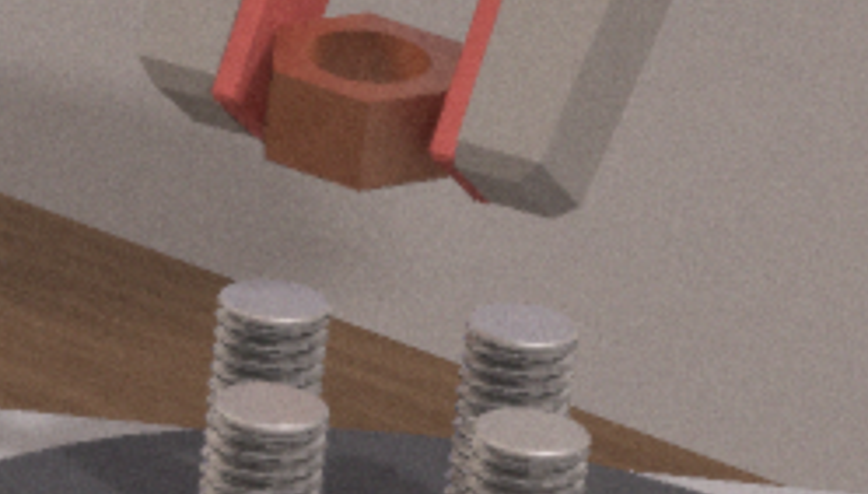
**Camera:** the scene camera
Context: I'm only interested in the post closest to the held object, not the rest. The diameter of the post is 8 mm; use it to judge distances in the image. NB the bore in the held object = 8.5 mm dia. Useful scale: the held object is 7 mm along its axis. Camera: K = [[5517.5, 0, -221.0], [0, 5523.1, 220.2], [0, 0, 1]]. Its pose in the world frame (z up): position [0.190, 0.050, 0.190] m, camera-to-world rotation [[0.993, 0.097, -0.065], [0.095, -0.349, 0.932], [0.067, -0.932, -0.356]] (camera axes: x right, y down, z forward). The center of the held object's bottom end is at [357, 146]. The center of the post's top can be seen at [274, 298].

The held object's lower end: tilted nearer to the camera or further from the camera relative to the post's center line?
further
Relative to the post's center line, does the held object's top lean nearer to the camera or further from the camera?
nearer
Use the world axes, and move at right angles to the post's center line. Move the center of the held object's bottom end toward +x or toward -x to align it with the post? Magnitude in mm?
4.5 mm -x
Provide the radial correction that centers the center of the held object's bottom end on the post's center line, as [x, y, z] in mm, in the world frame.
[-4.5, -0.7, 0.0]
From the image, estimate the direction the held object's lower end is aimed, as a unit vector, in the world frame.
[0.00, 0.10, -0.99]
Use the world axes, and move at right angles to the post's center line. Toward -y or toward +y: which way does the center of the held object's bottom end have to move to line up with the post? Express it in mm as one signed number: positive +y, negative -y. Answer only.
-0.7
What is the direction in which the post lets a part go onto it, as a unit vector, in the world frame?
[0.00, 0.00, -1.00]
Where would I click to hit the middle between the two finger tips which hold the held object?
[351, 151]
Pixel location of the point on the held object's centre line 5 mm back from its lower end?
[365, 80]
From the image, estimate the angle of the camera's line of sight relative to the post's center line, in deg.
69
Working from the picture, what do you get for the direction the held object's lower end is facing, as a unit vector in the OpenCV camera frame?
[-0.06, 0.89, 0.45]
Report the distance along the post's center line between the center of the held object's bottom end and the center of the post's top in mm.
11.4 mm
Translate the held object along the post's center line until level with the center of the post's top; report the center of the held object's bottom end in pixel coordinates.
[340, 301]
